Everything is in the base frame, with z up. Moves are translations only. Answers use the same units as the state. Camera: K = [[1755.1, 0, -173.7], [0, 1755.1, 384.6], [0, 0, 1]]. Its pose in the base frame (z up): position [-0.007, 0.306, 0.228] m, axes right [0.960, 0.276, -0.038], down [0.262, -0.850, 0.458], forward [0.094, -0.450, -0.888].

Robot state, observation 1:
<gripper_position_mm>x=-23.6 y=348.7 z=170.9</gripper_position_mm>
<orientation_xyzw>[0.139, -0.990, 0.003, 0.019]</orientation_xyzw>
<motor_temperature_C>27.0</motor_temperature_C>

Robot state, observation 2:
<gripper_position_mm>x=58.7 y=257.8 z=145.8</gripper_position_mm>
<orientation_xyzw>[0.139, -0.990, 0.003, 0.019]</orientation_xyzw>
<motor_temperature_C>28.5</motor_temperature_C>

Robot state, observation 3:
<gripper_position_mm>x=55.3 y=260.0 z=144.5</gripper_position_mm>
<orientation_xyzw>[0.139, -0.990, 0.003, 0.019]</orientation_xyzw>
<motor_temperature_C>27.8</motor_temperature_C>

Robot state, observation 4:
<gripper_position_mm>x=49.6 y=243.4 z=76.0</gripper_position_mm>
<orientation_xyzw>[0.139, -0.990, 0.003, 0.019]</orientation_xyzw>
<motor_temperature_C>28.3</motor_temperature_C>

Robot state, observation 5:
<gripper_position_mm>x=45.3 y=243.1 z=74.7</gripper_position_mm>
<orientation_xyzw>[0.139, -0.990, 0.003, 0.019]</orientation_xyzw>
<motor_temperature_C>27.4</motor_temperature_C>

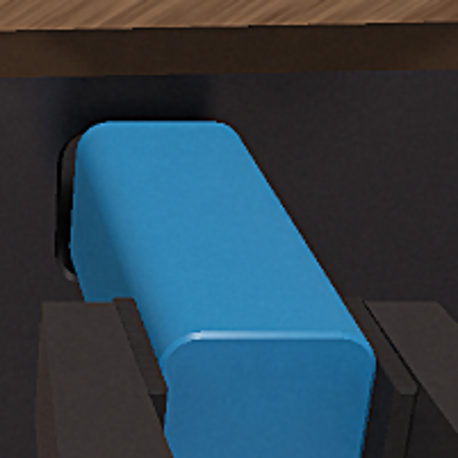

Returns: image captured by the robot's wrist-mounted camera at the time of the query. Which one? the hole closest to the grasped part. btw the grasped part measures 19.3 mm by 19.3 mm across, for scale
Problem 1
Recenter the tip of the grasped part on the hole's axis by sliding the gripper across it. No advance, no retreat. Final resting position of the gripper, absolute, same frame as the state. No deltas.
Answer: x=47.0 y=238.0 z=74.7

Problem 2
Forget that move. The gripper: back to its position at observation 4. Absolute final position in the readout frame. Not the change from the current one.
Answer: x=49.6 y=243.4 z=76.0
